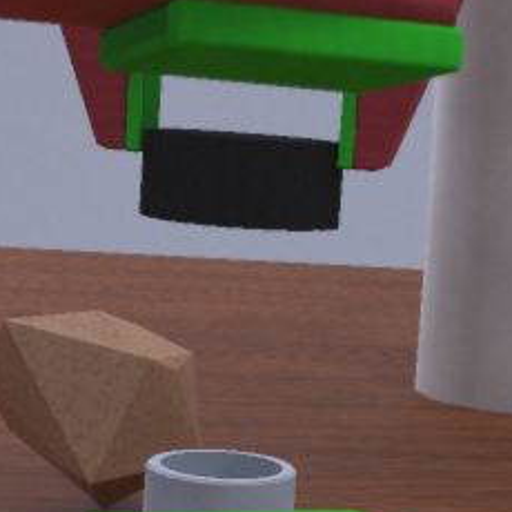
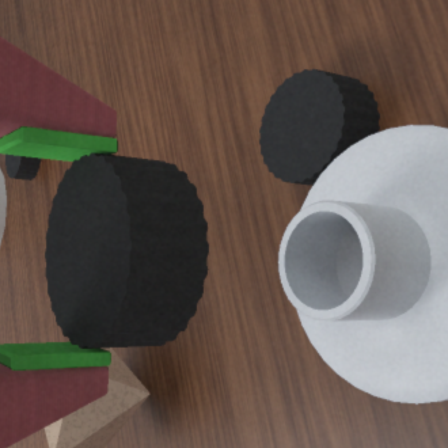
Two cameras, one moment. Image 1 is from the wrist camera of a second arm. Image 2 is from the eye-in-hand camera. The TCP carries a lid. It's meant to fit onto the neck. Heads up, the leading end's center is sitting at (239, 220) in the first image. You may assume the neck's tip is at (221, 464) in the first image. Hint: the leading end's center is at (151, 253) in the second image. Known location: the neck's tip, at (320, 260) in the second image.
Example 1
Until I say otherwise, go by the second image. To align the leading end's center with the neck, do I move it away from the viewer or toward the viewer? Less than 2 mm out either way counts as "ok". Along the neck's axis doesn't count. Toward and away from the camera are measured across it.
ok
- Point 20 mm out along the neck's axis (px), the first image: (230, 342)
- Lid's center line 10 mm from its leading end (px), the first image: (243, 157)
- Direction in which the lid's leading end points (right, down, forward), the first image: [-0.08, 0.99, 0.12]
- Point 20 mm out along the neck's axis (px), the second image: (243, 257)
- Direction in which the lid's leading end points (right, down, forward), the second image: [0.90, 0.03, 0.44]
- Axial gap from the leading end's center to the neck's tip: 40 mm
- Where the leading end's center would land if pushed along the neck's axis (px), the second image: (318, 260)
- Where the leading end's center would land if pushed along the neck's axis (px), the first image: (222, 464)
